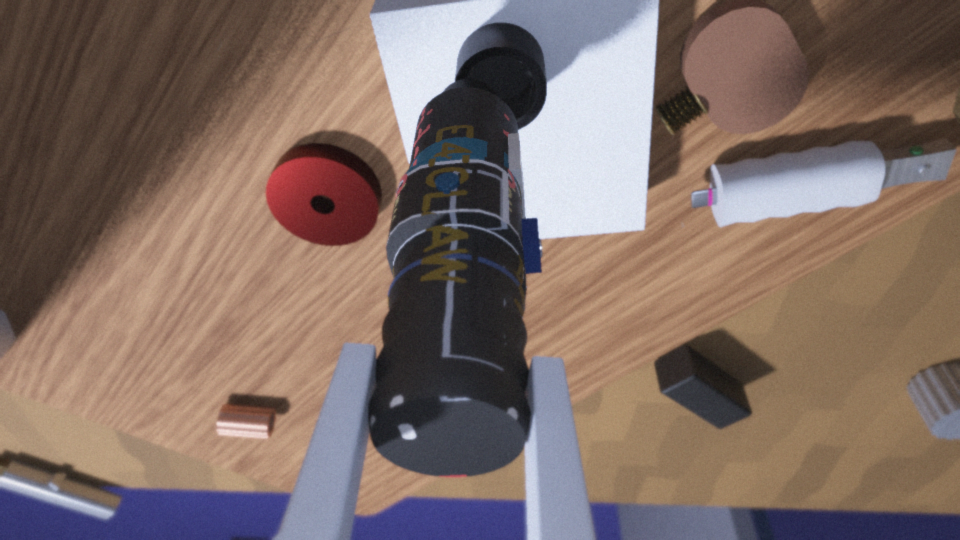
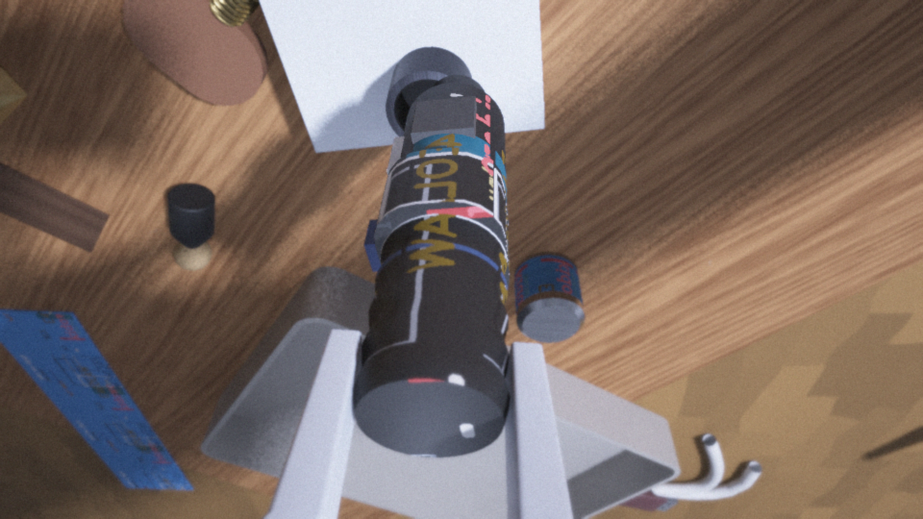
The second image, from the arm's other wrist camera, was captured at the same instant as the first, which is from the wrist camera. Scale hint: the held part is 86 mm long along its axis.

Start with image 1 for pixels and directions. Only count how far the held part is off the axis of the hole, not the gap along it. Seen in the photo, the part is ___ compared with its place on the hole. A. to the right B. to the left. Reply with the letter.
B

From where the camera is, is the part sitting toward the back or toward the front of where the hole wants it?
back
